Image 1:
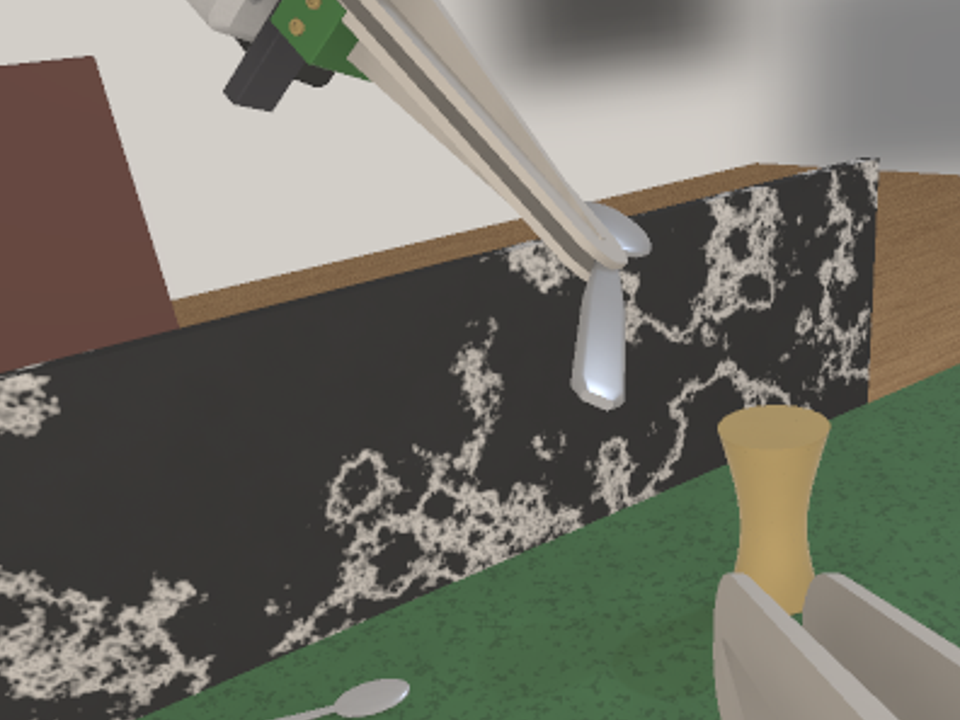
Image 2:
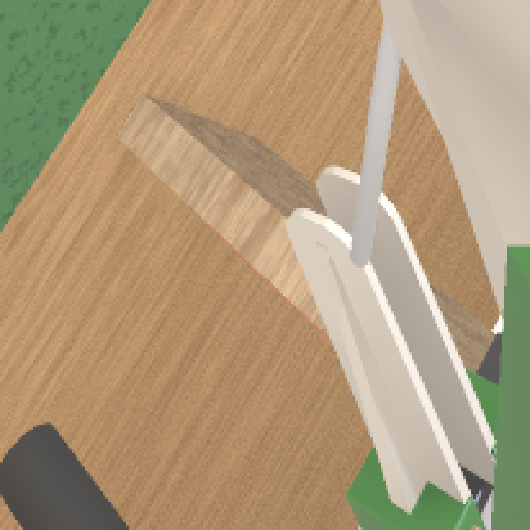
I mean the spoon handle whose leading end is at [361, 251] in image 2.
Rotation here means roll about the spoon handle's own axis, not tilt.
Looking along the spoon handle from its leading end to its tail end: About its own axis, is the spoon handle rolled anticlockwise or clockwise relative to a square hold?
anticlockwise

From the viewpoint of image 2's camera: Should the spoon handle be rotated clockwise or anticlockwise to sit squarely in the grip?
anticlockwise

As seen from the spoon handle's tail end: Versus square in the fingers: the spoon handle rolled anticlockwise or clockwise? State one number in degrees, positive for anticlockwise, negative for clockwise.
-17.9

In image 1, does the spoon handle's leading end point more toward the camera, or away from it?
toward
